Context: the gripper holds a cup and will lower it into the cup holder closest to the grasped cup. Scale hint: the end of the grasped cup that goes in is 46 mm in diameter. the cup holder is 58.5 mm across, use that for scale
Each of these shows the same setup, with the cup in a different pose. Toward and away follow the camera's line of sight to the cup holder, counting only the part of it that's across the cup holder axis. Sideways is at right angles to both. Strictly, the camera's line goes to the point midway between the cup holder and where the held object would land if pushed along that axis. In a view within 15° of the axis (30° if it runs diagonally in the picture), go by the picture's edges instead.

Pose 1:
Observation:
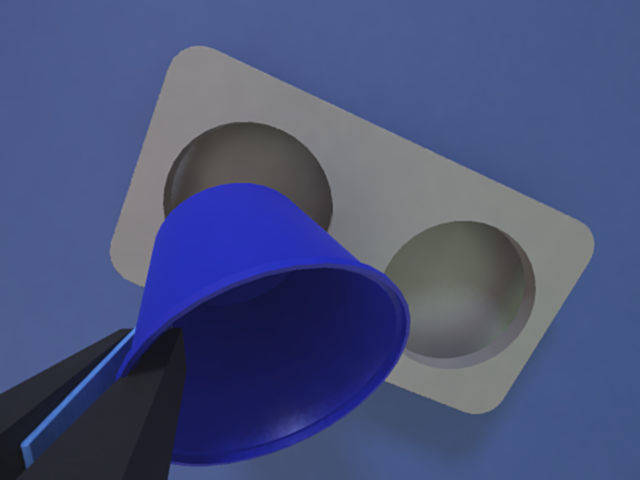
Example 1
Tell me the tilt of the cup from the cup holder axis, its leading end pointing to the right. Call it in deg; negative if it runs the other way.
-20.8
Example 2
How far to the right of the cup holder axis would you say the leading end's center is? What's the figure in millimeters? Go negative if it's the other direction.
-1.7
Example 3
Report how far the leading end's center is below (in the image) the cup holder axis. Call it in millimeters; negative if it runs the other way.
+9.5
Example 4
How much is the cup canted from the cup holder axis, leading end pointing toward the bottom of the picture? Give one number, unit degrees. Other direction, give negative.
-22.9

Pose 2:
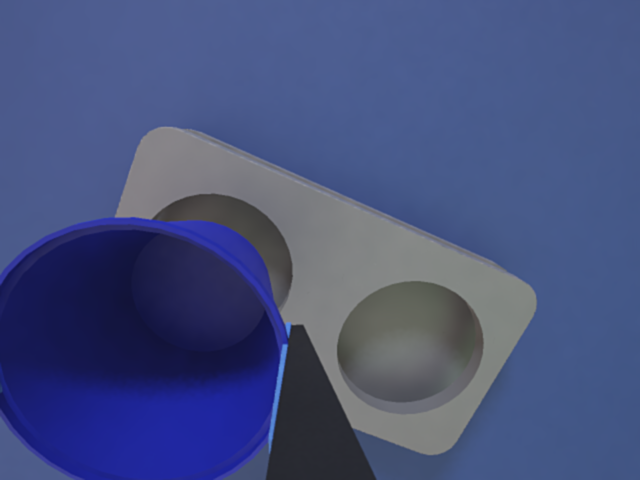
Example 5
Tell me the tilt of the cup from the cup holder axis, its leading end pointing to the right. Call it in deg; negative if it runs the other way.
0.0
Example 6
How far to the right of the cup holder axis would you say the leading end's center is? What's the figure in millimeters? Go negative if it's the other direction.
0.0
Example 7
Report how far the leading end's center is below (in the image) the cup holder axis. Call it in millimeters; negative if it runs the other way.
0.0
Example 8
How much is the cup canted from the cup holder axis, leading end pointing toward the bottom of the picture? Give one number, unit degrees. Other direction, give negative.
0.0

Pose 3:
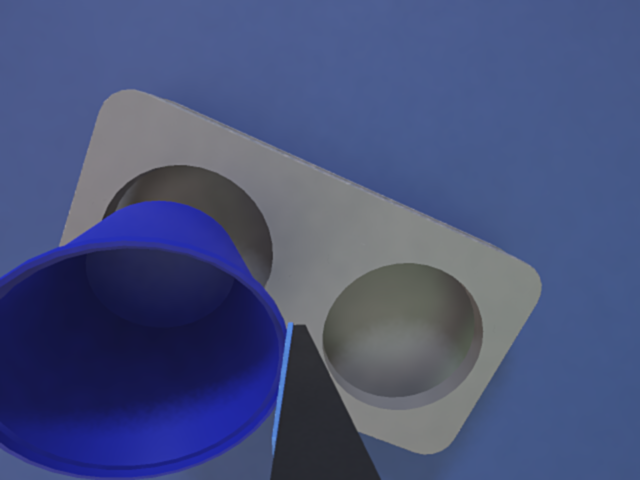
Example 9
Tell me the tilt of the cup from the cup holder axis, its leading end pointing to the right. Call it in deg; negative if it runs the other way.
-13.1
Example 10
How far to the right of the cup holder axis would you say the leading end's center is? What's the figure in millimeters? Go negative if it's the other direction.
-4.3
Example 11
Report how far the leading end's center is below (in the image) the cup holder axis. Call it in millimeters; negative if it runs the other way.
+3.0
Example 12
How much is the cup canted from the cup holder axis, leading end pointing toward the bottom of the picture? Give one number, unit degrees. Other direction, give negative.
-11.9

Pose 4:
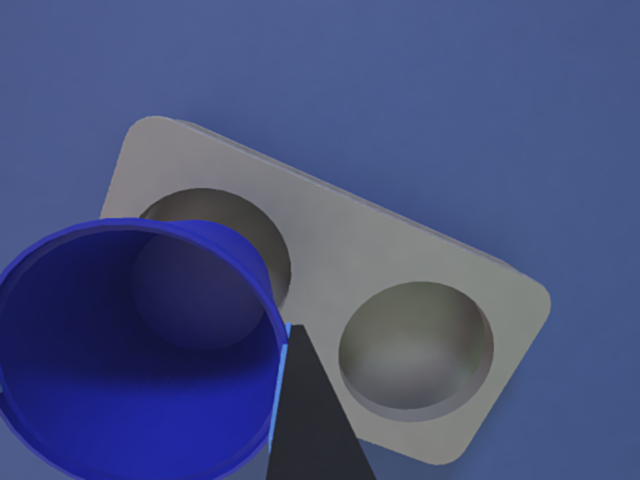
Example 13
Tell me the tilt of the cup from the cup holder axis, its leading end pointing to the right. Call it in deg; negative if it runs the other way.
0.0
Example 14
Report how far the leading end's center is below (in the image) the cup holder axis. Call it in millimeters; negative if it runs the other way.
+2.7
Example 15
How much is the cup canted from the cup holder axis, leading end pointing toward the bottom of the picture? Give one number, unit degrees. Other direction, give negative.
-0.1

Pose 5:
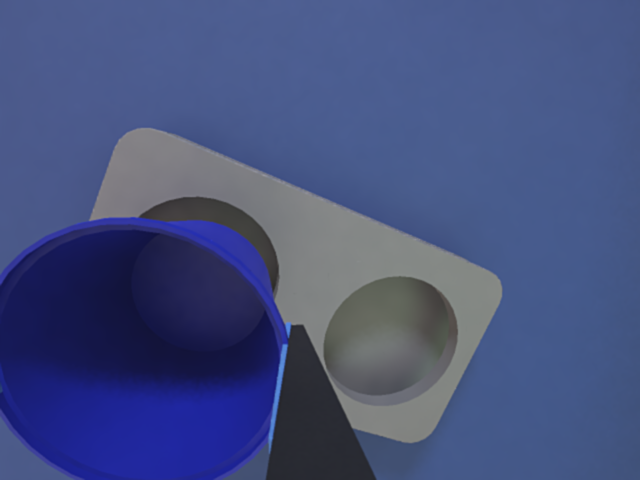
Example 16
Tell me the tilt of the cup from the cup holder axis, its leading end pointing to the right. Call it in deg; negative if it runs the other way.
+7.9
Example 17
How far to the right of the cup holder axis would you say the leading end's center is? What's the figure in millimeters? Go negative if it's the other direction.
+2.1
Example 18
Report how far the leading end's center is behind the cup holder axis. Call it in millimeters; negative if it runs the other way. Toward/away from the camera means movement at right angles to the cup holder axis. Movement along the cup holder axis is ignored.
-1.3
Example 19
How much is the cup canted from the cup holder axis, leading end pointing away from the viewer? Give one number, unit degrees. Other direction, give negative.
-4.5

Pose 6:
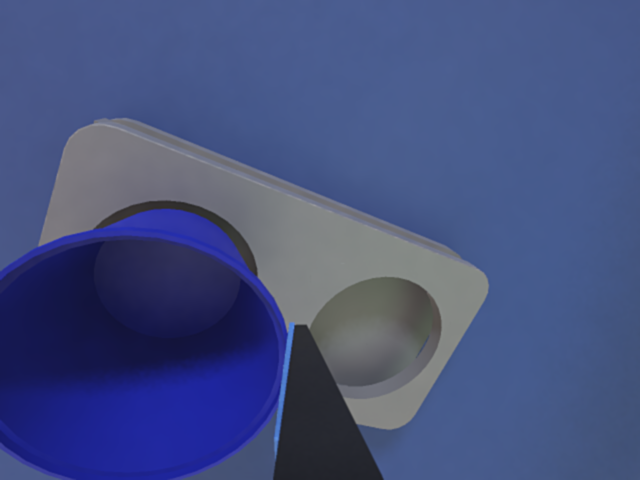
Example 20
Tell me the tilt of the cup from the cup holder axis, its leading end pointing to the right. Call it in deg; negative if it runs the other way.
+0.2
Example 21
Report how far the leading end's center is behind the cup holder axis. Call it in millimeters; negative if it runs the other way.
-4.9
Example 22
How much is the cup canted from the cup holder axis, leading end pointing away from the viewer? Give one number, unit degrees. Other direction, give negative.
+0.3

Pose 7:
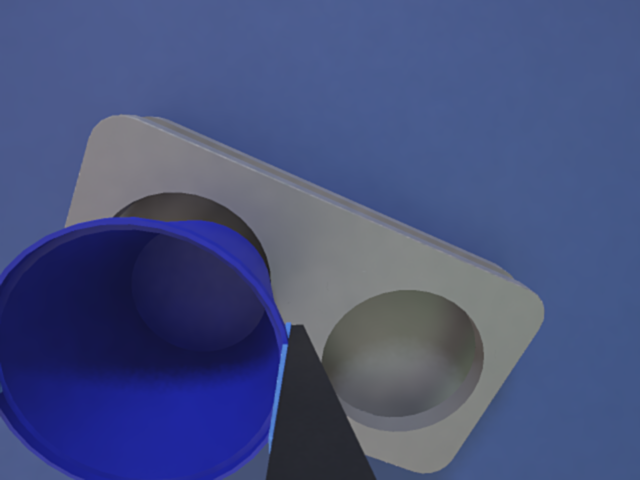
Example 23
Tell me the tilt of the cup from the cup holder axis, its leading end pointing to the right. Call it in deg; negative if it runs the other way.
0.0
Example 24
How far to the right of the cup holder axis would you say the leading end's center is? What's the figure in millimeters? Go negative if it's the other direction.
+6.4
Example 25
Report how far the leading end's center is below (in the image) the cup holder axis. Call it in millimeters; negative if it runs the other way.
+2.4
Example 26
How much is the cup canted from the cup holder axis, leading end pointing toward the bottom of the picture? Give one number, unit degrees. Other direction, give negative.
+2.7

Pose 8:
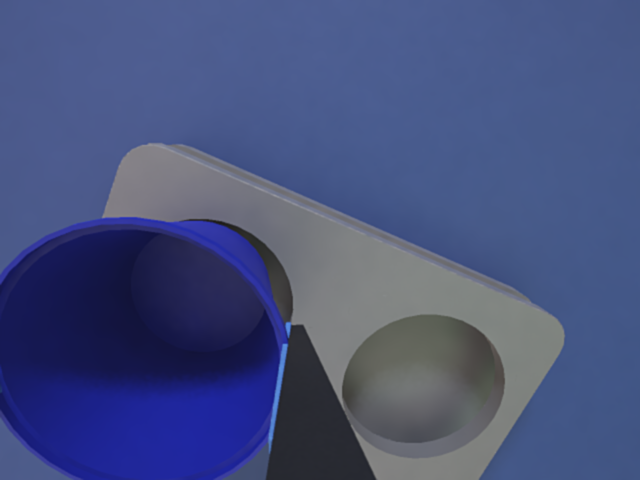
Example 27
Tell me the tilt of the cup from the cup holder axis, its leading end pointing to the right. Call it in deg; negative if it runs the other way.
-0.2
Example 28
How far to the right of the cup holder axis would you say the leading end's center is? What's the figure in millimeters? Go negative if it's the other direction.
-1.1
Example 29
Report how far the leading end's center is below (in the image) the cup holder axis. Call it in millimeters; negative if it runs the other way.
-5.8
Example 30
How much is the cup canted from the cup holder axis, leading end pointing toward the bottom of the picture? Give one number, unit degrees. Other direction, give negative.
+0.2
